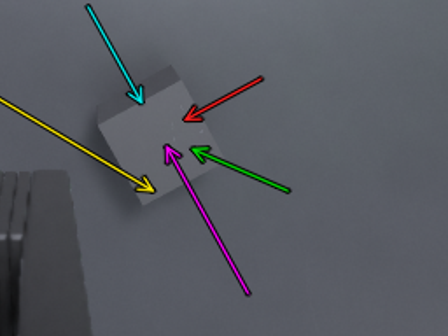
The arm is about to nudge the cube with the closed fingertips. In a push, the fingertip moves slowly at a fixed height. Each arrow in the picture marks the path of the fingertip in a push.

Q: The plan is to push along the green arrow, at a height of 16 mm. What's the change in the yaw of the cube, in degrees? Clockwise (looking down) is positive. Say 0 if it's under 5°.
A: -10
